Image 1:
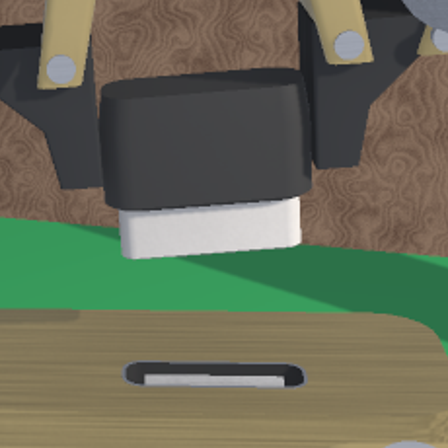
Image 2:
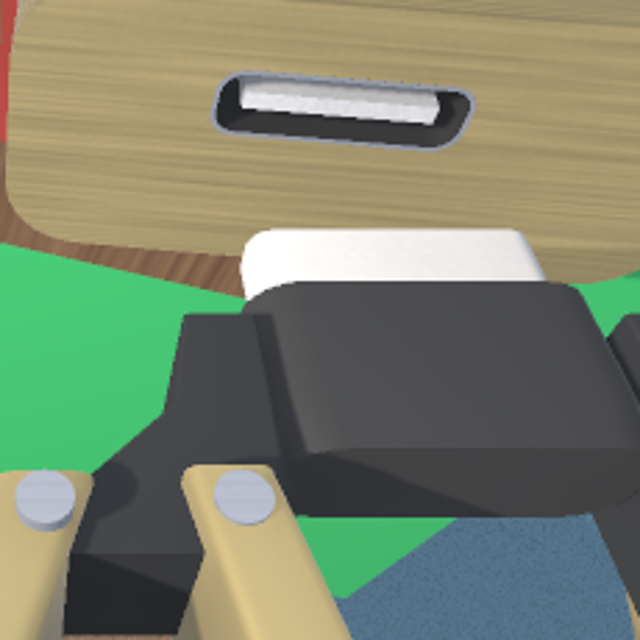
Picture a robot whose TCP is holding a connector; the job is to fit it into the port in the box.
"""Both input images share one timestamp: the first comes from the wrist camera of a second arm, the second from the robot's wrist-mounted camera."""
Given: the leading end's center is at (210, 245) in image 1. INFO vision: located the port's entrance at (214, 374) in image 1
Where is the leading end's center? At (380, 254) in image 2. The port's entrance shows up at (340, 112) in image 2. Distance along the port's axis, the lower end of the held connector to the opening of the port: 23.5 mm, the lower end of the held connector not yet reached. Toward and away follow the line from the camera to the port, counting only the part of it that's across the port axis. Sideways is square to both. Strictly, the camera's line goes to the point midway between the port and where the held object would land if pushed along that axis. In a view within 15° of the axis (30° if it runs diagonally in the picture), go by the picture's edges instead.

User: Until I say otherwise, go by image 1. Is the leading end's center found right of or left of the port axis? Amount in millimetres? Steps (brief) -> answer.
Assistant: Leading end at (210, 245), port at (214, 374)
Gap along the axis ≈ 23.5 mm
Pushed straight in, it lands at (206, 371)
Its miss has a component of 7.8 px left
Scale that way ≈ 5.83 px/mm
Offset = 7.8 / 5.83 = 1.3 mm
So: Left, 1.3 mm
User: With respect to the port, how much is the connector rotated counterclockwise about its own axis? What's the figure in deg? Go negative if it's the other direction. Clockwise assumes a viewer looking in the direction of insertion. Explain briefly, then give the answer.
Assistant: Across its leading end, its midline runs from (121, 252) to (299, 238)
Matched to the port, that would run from (121, 251) to (300, 239)
So it's rolled about 2° counterclockwise
So: 2
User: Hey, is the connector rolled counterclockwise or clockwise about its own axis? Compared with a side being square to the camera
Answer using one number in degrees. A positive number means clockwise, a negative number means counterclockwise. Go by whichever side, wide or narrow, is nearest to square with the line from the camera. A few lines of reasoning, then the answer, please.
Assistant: Across its leading end, its midline runs from (121, 252) to (299, 238)
Square to the camera, that would run from (121, 250) to (300, 240)
So it's rolled about 4° counterclockwise
So: -4
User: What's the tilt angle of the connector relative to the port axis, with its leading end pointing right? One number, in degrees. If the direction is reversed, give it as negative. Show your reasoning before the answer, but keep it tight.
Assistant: Leading end at (210, 245)
20 mm back along its center line: (204, 131)
If it were straight, that would be at (213, 131)
The difference has a component of 10.0 px left
At about 6.16 px/mm, that's 10.0 / 6.16 = 1.6 mm
Its tail end leans asin(1.6 / 20) = 5° that way, so its leading end points right
So: 5
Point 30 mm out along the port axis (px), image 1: (219, 211)
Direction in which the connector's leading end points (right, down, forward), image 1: [0.09, 0.94, 0.33]
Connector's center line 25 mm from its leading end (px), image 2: (448, 453)
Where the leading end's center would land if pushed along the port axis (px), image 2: (348, 119)
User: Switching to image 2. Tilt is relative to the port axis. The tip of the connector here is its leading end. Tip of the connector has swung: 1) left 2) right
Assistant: 1
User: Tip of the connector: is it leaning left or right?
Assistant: Left.
